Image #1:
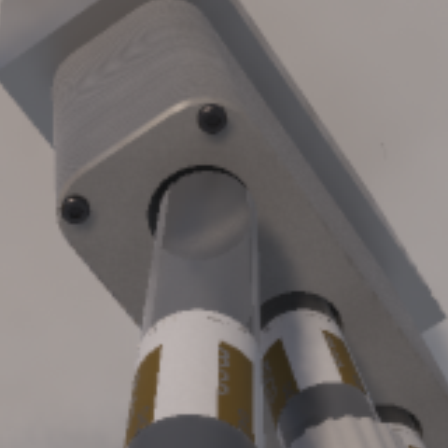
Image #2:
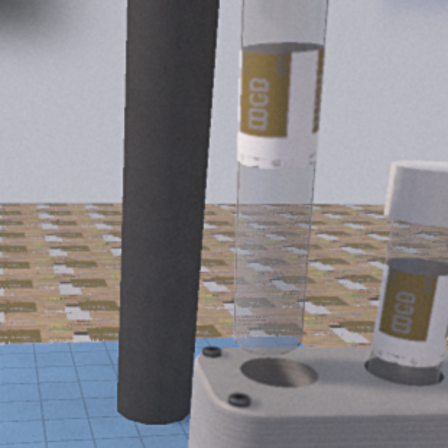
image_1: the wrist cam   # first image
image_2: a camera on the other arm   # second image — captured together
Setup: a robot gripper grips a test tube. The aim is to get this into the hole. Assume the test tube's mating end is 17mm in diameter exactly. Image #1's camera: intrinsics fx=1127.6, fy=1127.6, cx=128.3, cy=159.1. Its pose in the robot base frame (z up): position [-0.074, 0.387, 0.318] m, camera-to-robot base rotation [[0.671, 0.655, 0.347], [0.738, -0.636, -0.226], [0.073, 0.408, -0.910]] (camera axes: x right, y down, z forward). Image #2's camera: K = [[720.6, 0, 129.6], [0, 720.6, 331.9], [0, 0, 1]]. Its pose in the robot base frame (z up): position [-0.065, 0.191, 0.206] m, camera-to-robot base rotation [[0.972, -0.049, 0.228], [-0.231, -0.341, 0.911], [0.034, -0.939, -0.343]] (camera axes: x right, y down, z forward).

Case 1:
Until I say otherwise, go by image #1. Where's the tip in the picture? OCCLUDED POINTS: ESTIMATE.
(208, 212)
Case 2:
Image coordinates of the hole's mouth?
(200, 213)
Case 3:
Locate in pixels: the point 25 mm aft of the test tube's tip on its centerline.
(203, 286)
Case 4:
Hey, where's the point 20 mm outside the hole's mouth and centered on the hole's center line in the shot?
(216, 268)
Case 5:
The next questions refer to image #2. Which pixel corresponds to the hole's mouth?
(279, 371)
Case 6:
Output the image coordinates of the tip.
(267, 340)
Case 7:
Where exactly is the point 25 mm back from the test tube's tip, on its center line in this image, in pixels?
(272, 246)
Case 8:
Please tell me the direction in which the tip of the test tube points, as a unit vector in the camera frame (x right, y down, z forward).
[0.04, 0.88, 0.47]
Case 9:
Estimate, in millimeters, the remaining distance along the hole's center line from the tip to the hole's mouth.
7.6 mm
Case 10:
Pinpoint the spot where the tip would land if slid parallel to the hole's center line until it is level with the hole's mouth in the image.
(264, 368)
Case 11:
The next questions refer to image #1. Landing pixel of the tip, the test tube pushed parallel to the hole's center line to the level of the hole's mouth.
(202, 194)
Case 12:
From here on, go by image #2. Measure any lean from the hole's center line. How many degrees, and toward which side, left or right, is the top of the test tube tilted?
3 degrees, left
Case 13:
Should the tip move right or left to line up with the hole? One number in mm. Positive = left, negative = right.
-3.7
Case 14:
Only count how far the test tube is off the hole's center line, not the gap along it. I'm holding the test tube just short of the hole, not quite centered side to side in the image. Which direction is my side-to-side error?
Leftward.
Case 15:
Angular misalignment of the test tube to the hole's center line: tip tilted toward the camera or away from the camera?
away
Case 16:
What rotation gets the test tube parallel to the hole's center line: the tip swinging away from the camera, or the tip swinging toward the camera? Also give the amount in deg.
9° toward
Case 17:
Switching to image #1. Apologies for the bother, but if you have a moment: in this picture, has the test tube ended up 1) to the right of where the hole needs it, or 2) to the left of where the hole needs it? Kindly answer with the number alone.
1
